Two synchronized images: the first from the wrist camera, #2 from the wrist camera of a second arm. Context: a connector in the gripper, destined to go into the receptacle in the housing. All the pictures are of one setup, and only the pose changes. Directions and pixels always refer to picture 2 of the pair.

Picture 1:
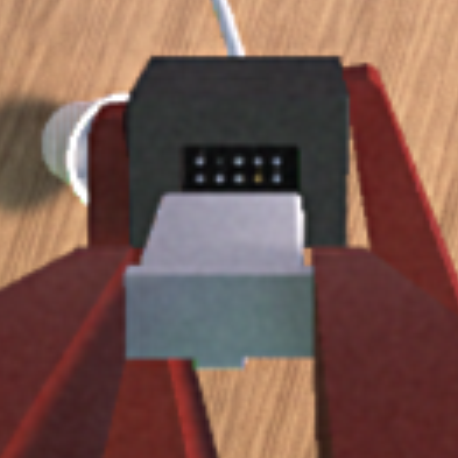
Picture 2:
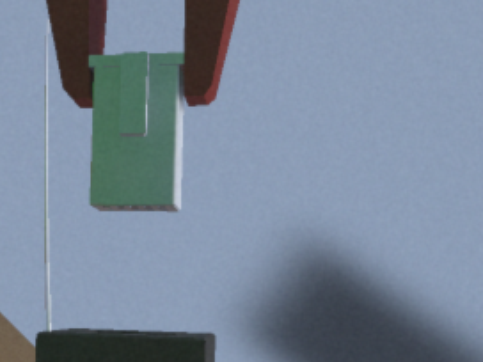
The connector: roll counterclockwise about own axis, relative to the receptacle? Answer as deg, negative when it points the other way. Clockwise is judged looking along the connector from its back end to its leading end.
0
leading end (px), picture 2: x=135, y=208
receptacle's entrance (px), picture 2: x=131, y=332
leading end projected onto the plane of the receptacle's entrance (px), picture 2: x=131, y=332

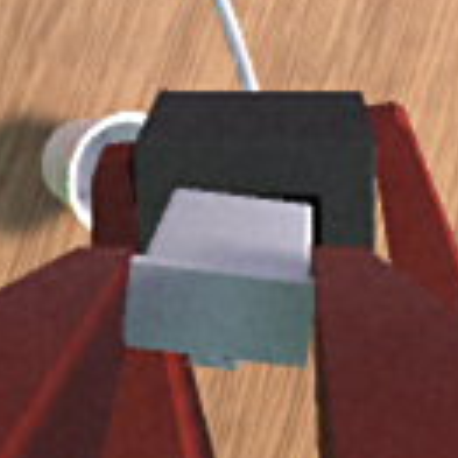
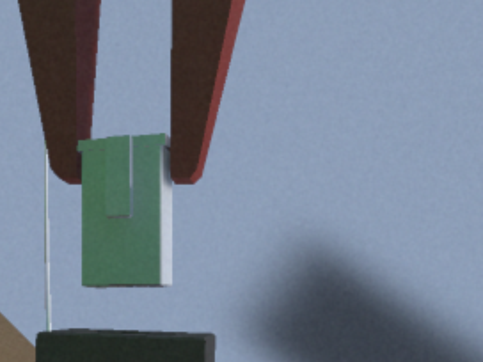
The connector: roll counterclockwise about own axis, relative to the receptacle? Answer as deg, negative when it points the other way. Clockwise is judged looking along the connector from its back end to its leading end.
-7
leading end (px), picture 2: x=127, y=286
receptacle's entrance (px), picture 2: x=131, y=332
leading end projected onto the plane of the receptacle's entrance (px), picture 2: x=125, y=331
